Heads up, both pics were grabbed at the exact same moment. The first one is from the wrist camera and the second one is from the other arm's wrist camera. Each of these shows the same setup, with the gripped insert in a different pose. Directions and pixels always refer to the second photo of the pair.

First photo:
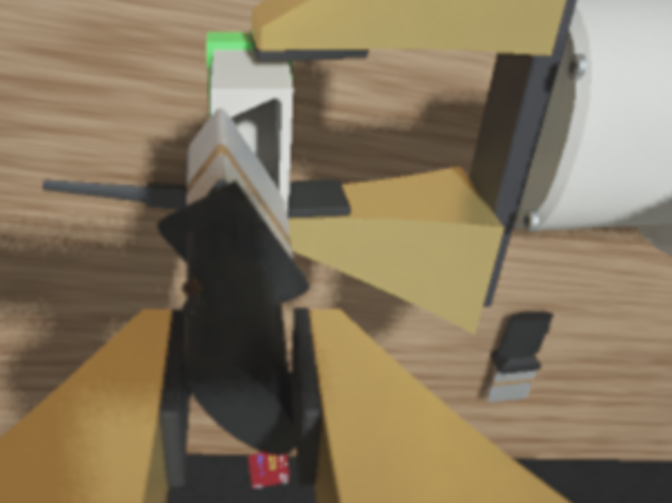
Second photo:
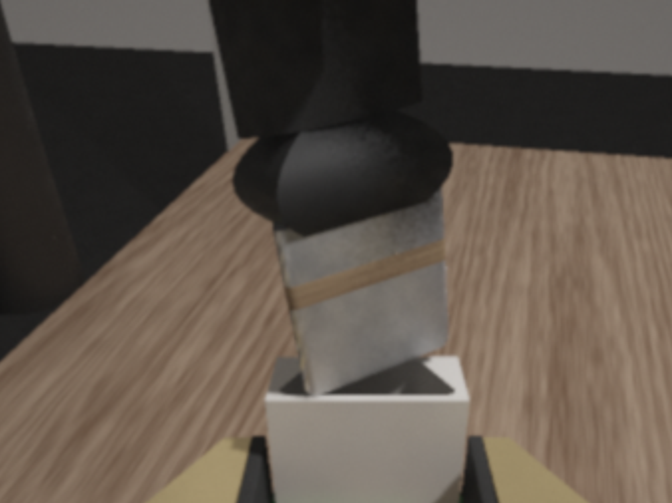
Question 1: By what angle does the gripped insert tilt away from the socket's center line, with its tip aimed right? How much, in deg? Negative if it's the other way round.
7
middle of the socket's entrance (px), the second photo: x=367, y=377
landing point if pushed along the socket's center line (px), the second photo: x=366, y=366

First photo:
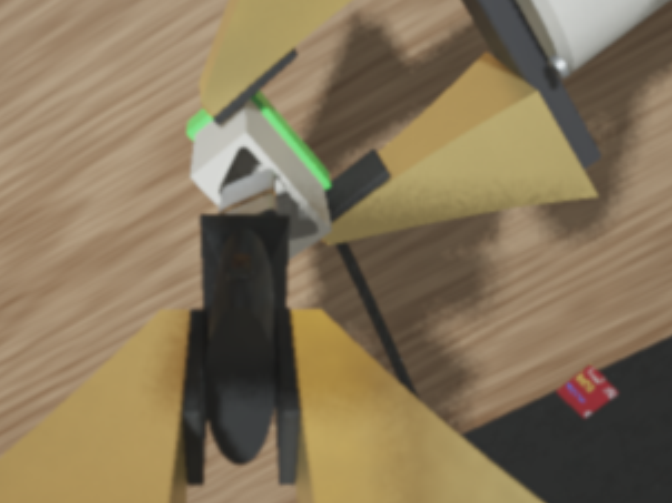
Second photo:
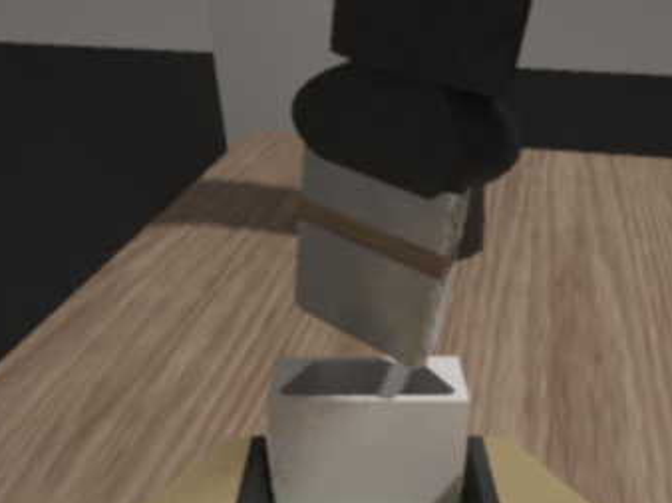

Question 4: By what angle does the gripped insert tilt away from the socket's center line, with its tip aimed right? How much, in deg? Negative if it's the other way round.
-8
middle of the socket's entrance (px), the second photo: x=367, y=377
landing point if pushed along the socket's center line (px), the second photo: x=374, y=367

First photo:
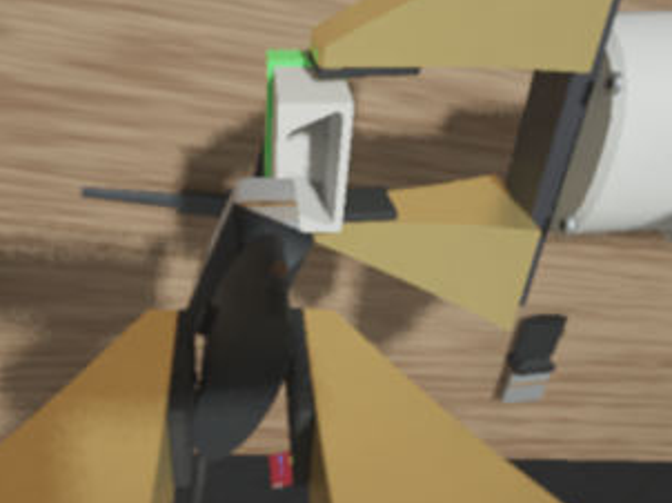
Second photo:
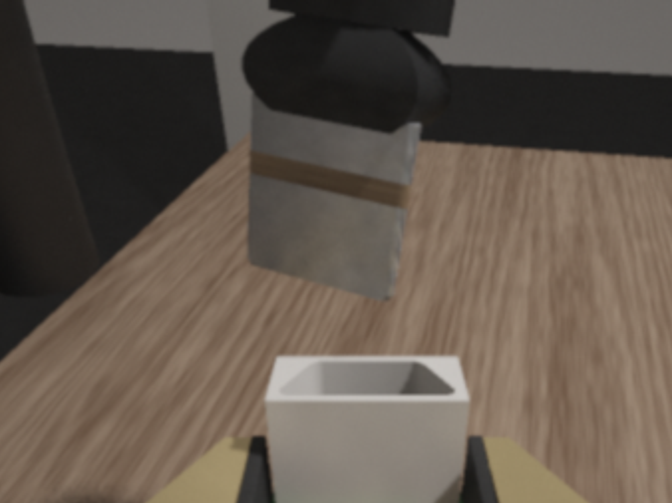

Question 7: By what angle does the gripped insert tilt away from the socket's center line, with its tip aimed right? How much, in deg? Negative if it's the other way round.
-8
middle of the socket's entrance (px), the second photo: x=367, y=377
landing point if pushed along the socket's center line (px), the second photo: x=332, y=340

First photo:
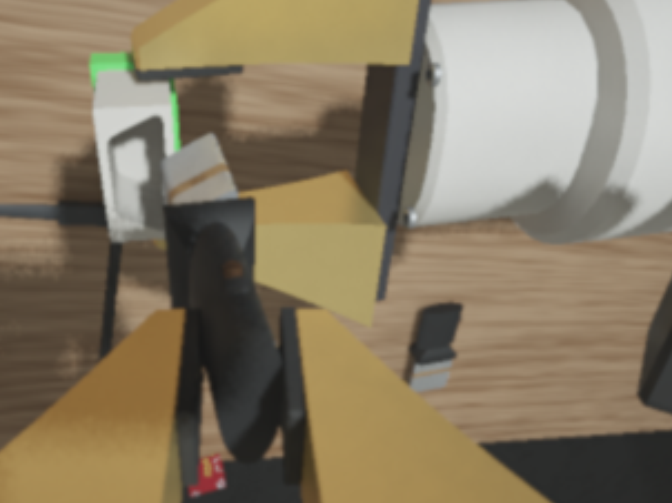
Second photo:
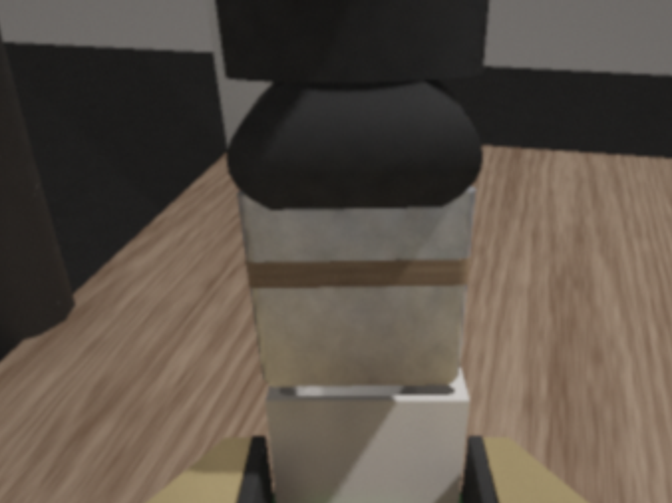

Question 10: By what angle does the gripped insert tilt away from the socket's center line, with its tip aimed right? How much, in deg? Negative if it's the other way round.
1
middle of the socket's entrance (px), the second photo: x=367, y=377
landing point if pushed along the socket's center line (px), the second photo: x=361, y=409

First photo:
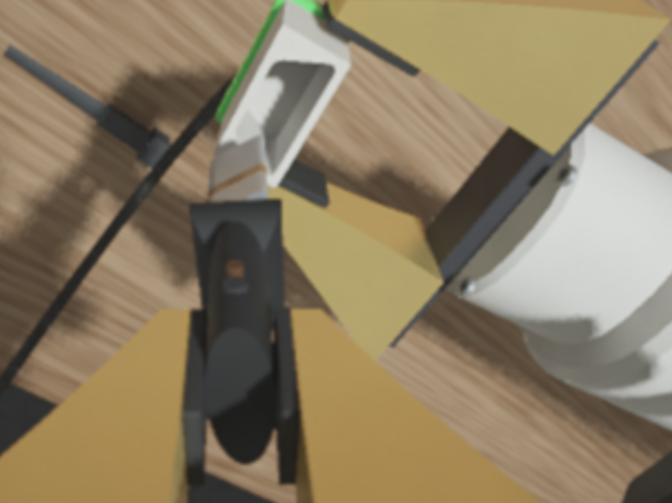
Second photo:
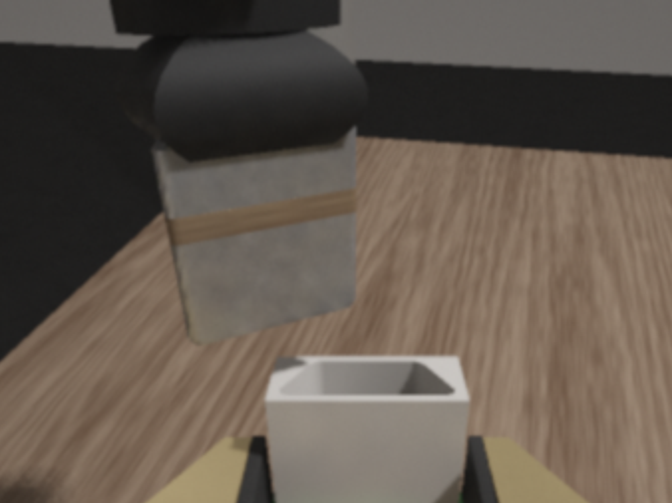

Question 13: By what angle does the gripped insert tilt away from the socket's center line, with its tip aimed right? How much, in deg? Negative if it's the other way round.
0
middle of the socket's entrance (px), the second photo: x=367, y=377
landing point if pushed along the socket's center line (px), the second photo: x=270, y=376

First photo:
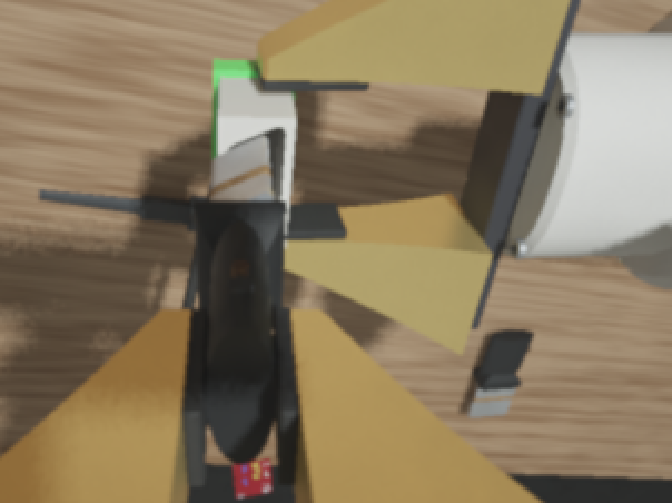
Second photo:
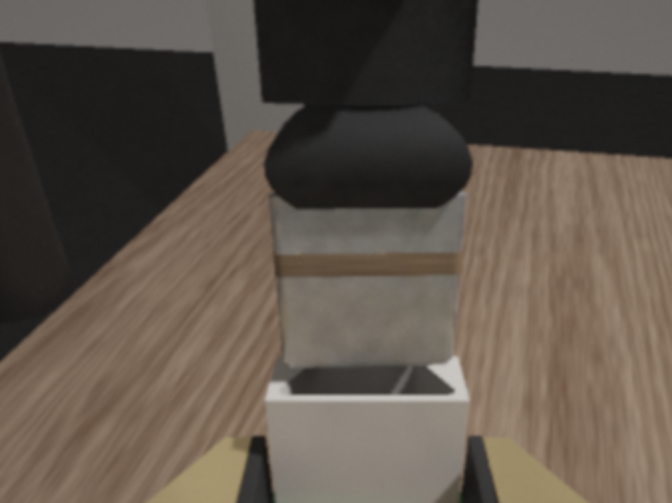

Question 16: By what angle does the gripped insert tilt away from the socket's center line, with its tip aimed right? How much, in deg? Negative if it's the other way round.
0
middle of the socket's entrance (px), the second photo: x=367, y=377
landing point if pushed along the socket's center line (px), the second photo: x=367, y=368
